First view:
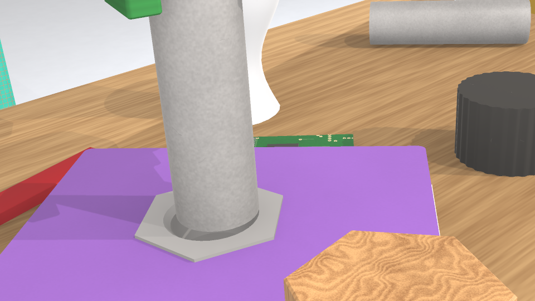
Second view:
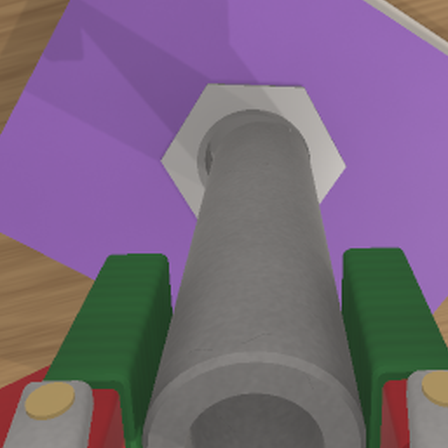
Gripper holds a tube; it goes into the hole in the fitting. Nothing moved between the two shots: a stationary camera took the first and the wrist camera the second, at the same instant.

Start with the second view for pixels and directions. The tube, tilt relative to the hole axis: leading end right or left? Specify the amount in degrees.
left, 0.4°

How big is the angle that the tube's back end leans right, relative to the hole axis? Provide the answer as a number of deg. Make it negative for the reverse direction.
0.4

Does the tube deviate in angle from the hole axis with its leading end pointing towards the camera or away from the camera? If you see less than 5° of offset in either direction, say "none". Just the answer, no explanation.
none

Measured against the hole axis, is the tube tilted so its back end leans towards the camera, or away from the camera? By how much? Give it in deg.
towards, 0.7°
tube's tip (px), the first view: (217, 210)
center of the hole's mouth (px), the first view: (211, 214)
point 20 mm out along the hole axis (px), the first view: (204, 158)
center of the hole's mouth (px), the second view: (253, 163)
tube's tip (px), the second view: (261, 168)
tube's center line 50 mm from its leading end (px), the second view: (259, 262)
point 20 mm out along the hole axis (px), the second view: (251, 193)
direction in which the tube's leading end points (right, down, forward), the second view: [-0.03, -0.29, 0.96]
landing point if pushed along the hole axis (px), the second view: (261, 166)
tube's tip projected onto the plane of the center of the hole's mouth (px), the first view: (218, 213)

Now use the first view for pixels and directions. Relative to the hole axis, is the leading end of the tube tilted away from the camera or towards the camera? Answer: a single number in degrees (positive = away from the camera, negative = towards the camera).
-0.8
